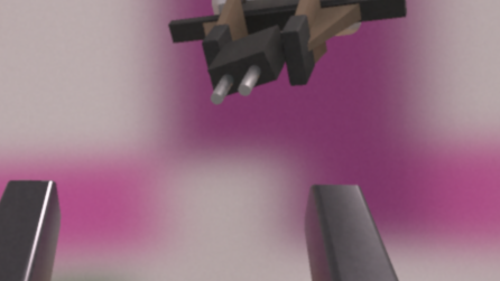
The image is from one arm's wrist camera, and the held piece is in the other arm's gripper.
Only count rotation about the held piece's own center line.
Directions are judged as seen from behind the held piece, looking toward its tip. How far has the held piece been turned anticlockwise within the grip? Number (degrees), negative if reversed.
-13
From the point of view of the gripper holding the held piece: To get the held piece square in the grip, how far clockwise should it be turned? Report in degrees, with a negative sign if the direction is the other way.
-13
